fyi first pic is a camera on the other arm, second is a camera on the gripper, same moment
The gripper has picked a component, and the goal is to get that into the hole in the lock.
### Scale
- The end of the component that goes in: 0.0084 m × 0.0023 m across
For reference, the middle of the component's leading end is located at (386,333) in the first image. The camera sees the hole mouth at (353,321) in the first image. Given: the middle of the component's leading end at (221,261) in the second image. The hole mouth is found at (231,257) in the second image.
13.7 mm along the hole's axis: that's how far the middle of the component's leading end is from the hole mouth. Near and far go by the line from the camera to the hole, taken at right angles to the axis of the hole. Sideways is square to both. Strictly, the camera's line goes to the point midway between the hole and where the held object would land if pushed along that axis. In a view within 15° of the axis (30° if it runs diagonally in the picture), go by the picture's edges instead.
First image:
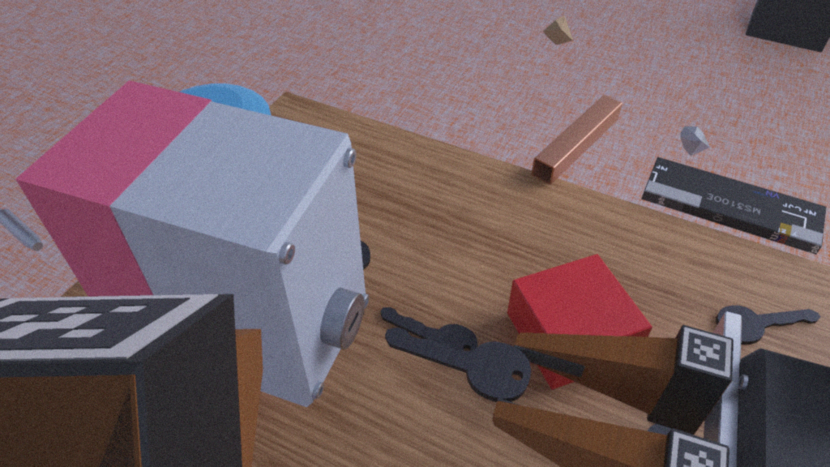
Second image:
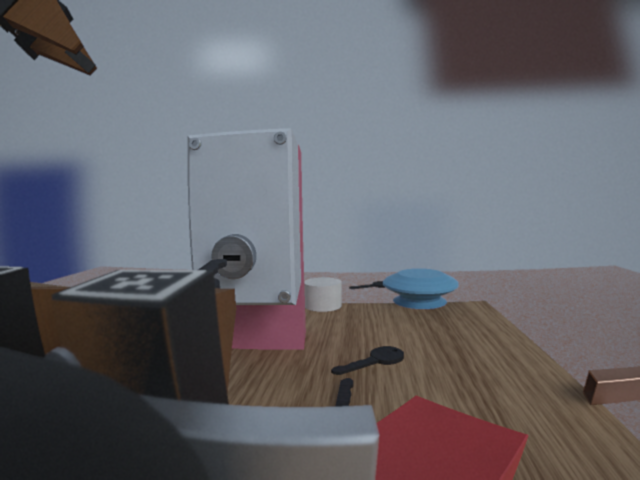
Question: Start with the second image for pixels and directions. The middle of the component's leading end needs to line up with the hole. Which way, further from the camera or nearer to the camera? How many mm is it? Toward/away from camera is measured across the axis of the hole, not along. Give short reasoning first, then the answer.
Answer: The second image: tip at (221,261), hole at (231,257)
The first image: tip at (386,333), hole at (353,321)
Let g be the gap along the axis, d the offset away from the second image's camera, and s the offset downward in the second image
s ≈ -1.2 mm
In the second image it looks 4.7 mm out along the axis: 0.3 g + 0.95 d + 0.01 s = 4.7
In the first image it looks 12.7 mm out along the axis: 0.96 g - 0.01 d + 0.29 s = 12.7
Solving: g = 13.6 mm, d = 0.7 mm
So: Nearer, 0.7 mm
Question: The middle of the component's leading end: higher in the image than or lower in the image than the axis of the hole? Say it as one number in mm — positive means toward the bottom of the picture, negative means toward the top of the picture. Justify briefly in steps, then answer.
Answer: Tip at (221,261), hole at (231,257)
Gap along the axis ≈ 13.7 mm
Pushed straight in, it lands at (229,256)
Its miss has a component of 2.4 px toward the top of the picture
Scale that way ≈ 2.05 px/mm
Offset = 2.4 / 2.05 = 1.2 mm
So: -1.2
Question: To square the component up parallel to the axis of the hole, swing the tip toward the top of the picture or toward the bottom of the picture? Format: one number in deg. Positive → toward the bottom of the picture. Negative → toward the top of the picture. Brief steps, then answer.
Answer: Tip at (221,261)
10 mm back along its center line: (215,266)
If it were straight, that would be at (215,265)
The difference has a component of 1.0 px toward the bottom of the picture
At about 2.38 px/mm, that's 1.0 / 2.38 = 0.4 mm
Its tail end leans asin(0.4 / 10) = 2° that way, so its tip points toward the top of the picture
So: 2
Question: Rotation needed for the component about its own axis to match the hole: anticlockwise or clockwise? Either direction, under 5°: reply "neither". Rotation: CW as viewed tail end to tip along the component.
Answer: neither
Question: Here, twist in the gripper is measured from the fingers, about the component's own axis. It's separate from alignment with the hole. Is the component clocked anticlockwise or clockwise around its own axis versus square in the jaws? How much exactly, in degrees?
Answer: 0°
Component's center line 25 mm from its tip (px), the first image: (450,355)
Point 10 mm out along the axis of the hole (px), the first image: (378,329)
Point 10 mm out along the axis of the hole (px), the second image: (226,261)
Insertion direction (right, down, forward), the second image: [0.00, -0.11, 0.99]
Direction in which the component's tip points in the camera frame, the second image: [0.00, -0.16, 0.99]
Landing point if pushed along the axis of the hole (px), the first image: (352,323)
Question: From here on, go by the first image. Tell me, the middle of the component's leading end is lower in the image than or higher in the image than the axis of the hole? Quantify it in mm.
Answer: Lower, 0.6 mm
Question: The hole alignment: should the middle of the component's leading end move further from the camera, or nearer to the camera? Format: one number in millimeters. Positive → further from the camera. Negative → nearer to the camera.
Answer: 1.2
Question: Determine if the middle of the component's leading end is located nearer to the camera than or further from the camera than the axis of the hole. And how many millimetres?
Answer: Nearer, 1.2 mm
